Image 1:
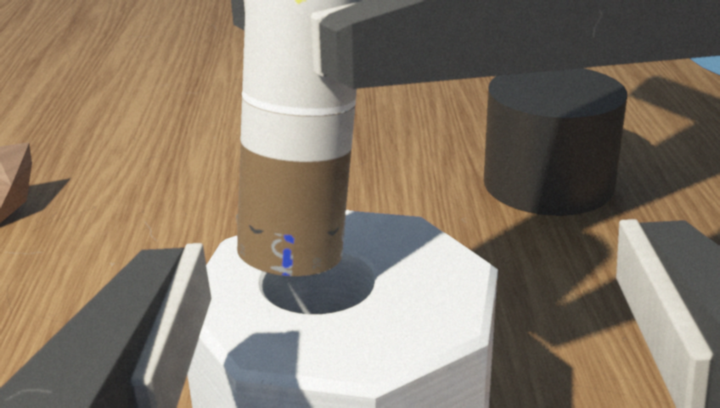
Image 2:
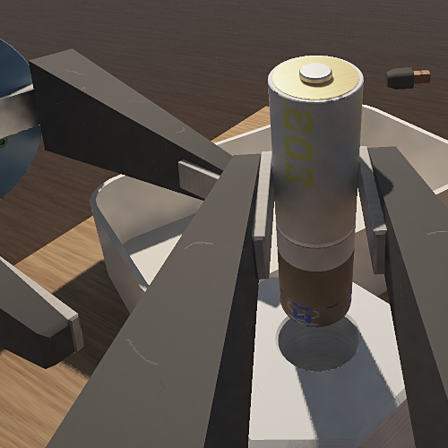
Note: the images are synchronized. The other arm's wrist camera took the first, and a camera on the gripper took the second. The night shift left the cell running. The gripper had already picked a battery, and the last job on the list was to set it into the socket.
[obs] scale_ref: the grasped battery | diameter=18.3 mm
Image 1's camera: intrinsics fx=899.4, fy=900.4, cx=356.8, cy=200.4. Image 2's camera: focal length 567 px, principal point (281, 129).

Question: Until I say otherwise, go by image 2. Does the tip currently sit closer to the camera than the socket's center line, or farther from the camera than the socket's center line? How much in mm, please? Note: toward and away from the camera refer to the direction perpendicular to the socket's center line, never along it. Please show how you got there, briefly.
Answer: Image 2: tip at (315, 297), socket at (318, 336)
Image 1: tip at (289, 253), socket at (318, 278)
Let g be the gap along the axis, d the offset away from image 2's camera, and s the offset to the right in image 2
s ≈ 0.0 mm
In image 2 it looks 9.3 mm out along the axis: 0.7 g + 0.71 d = 9.3
In image 1 it looks 4.6 mm out along the axis: 0.83 g - 0.29 d + 0.48 s = 4.6
Solving: g = 7.5 mm, d = 5.7 mm
So: 5.7 mm farther

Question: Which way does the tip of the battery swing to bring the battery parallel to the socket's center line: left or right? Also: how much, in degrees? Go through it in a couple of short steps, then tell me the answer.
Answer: Tip at (315, 297)
50 mm back along its center line: (315, 139)
If it were straight, that would be at (304, 121)
The difference has a component of 9.6 px right
At about 4.71 px/mm, that's 9.6 / 4.71 = 2.0 mm
Its top leans asin(2.0 / 50) = 2° that way, so its tip points left
So: 2 degrees right

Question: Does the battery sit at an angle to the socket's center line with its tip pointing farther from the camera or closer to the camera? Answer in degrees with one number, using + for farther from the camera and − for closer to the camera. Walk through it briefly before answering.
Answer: If it were straight, the battery would be seen about 48° from end-on
It's seen about 39° from end-on
Its top leans 48 - 39 = 9° closer to the camera, so its tip points farther from the camera
So: 9
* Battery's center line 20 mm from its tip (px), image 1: (296, 144)
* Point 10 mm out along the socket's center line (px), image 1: (316, 231)
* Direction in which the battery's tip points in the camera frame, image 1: [-0.09, 0.92, 0.38]
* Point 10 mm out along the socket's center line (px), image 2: (316, 306)
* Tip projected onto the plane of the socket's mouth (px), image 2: (317, 320)
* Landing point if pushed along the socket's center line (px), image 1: (292, 289)
